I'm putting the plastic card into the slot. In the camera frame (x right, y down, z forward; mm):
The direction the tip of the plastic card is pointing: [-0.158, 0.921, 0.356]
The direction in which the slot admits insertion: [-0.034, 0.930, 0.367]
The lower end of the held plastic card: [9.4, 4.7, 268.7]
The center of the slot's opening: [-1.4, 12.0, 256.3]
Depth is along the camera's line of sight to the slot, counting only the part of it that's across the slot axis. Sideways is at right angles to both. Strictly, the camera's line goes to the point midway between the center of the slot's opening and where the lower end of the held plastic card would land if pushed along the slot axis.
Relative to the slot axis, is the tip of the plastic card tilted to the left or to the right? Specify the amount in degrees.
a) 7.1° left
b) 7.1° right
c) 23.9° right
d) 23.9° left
a
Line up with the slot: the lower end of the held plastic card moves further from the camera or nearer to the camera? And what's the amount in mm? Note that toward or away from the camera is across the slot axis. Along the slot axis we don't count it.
Nearer, 14.6 mm
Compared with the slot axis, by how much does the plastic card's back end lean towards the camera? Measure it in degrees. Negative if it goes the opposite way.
-0.6
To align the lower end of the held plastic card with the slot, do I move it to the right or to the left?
Left
